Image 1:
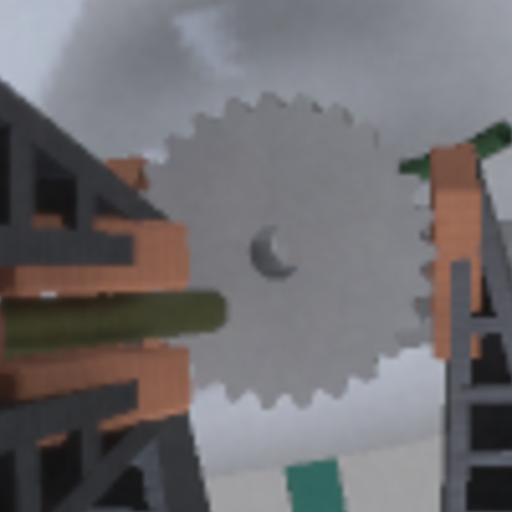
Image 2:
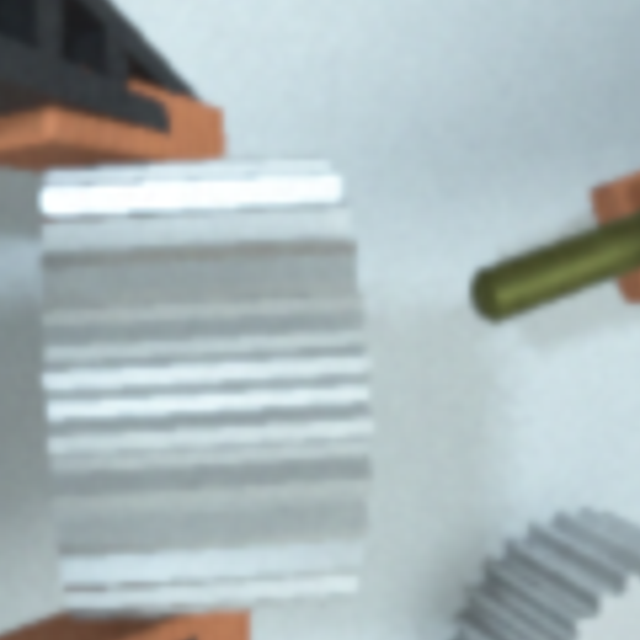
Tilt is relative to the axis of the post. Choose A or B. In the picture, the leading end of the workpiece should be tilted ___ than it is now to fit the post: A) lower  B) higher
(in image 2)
B

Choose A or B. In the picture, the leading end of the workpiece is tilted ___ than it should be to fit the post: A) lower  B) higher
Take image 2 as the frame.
A

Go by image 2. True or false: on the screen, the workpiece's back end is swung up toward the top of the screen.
True

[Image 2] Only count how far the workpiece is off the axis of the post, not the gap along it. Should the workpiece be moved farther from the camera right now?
No

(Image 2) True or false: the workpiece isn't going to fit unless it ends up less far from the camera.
True

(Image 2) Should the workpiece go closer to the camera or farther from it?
Closer

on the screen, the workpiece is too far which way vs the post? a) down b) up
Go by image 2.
a

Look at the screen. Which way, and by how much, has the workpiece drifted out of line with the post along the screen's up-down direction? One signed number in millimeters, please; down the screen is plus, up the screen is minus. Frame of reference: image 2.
+1.9 mm

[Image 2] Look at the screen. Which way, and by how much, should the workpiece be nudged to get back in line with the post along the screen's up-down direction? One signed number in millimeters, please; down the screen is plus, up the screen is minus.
-1.9 mm

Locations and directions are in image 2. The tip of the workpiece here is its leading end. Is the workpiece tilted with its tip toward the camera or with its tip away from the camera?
It's tilted 2° with its tip toward the camera.

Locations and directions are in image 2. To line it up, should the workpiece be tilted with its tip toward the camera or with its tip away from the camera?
Tilt it 2° with its tip away from the camera.

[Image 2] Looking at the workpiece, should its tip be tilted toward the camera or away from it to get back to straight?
away
